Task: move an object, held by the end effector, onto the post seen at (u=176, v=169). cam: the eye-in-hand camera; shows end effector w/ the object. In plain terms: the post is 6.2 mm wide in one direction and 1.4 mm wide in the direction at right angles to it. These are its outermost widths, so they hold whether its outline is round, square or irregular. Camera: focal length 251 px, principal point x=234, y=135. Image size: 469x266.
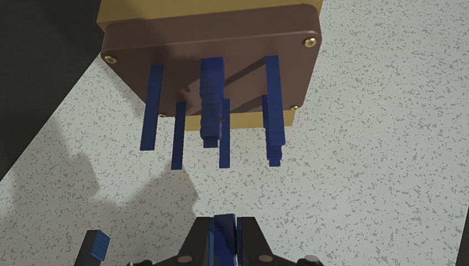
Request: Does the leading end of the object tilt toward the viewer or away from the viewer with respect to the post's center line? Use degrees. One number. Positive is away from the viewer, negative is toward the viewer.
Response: 1
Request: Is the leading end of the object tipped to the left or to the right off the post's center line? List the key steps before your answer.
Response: Leading end at x=224, y=214
20 mm back along its center line: x=226, y=255
If it were straight, that would be at x=224, y=255
The difference has a component of 2.5 px to the right
At about 1.95 px/mm, that's 2.5 / 1.95 = 1.3 mm
Its back end leans asin(1.3 / 20) = 4° that way, so its leading end points to the left
So: left
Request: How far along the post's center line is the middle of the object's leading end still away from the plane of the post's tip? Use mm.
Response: 25.2 mm
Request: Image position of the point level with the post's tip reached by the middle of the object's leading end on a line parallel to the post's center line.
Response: x=224, y=168
